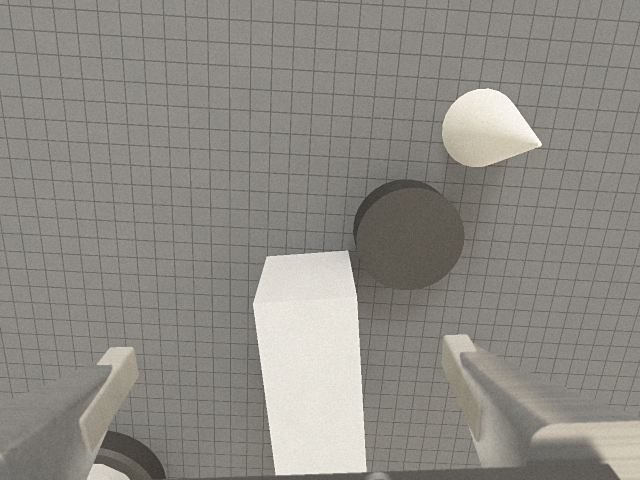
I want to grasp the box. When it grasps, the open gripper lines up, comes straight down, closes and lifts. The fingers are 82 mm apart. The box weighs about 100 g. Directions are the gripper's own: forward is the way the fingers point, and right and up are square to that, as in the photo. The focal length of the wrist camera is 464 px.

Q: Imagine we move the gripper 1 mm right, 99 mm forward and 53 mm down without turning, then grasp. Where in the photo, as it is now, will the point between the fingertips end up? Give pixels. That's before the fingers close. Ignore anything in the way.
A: [308, 338]

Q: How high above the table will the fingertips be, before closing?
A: 73 mm

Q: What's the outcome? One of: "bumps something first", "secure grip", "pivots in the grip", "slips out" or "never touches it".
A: never touches it
